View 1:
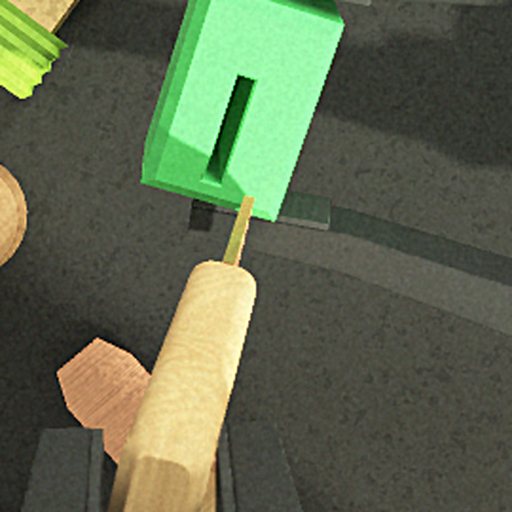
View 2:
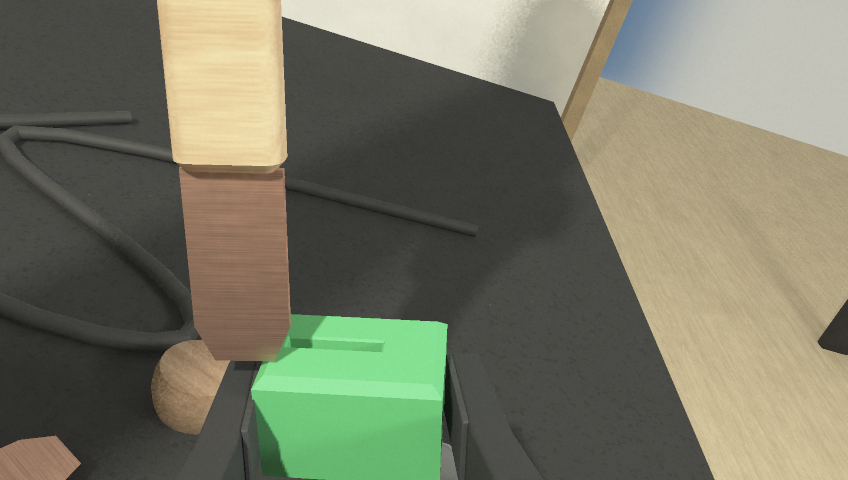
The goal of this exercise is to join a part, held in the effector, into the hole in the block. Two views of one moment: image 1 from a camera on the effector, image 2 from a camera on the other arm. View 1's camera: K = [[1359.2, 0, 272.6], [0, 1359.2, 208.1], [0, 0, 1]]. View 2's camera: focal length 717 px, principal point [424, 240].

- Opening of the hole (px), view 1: [228, 130]
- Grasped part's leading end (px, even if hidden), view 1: [242, 230]
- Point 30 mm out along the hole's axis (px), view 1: [231, 189]
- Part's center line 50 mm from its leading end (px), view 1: [207, 341]
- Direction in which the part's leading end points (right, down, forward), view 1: [0.08, -0.31, 0.95]
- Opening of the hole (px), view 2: [334, 343]
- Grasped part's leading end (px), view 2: [245, 359]
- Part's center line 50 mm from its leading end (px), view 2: [228, 121]
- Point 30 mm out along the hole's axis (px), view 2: [327, 221]
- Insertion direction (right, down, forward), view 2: [-0.01, 0.87, 0.49]
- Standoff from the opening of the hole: 1 mm
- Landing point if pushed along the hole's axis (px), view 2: [245, 363]
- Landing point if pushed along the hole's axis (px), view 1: [242, 229]

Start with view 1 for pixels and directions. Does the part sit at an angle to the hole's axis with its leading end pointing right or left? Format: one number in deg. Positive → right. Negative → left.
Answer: +7

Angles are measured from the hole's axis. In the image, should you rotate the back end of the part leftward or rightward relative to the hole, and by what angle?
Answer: Rightward, 7°

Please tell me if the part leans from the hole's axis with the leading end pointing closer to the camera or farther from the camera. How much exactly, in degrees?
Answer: Farther, 3°

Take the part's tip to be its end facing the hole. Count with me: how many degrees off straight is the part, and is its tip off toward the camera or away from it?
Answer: 3 degrees, away from the camera.

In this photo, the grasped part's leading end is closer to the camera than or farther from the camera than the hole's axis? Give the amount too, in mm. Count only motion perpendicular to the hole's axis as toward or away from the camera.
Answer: Farther, 19 mm

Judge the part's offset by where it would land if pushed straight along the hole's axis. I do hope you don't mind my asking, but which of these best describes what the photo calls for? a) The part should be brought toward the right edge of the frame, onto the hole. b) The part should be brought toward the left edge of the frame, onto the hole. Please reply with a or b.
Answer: b

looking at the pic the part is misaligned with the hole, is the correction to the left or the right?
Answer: to the left

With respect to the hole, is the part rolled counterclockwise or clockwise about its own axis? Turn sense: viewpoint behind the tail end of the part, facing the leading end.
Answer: Counterclockwise

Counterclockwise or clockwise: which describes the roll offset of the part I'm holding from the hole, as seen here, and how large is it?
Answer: Counterclockwise, 5°.

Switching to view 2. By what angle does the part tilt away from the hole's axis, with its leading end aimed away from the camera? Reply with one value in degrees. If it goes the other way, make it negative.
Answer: -8

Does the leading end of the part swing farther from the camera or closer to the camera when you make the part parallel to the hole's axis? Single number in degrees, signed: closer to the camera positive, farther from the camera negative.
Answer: -8
